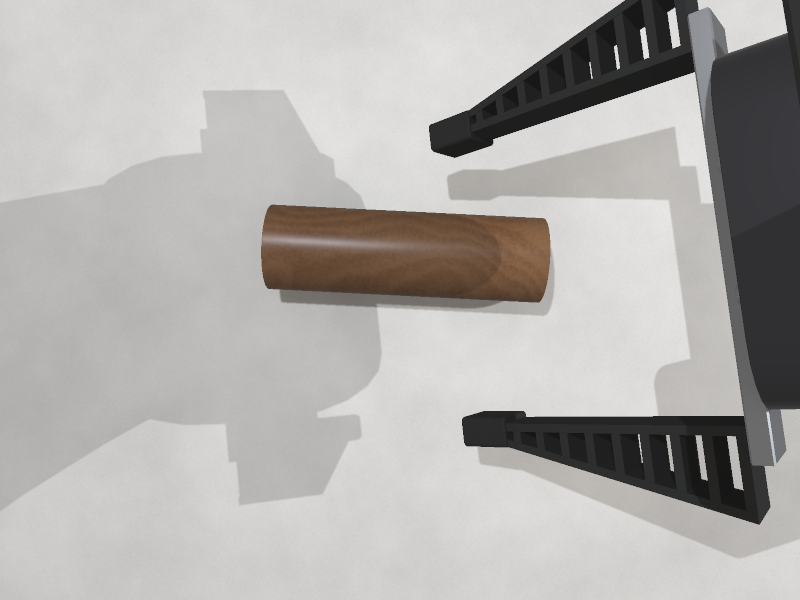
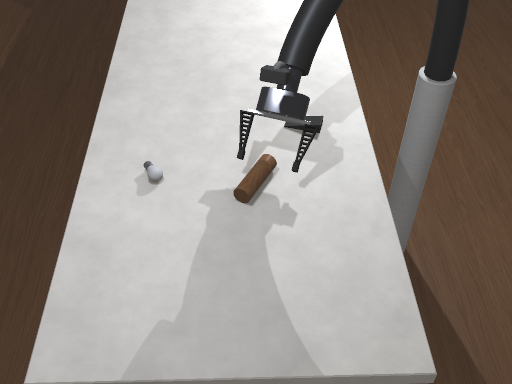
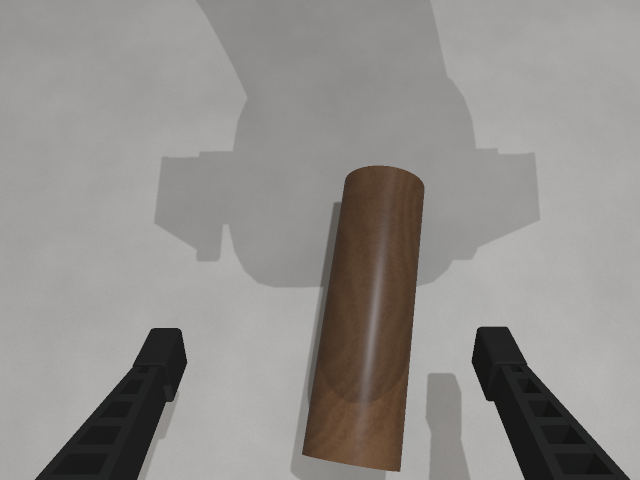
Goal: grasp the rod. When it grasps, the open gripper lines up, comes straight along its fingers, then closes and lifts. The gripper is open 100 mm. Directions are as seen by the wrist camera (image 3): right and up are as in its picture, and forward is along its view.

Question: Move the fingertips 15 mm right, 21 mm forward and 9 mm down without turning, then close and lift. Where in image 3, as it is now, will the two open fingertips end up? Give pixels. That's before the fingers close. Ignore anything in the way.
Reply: (238, 356) and (496, 355)

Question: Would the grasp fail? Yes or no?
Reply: No

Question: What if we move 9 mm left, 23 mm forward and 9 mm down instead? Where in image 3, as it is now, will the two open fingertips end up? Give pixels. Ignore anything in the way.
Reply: (177, 357) and (430, 356)

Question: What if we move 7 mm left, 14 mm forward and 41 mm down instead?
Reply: (177, 447) and (443, 447)

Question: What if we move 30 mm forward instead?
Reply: (205, 330) and (450, 329)
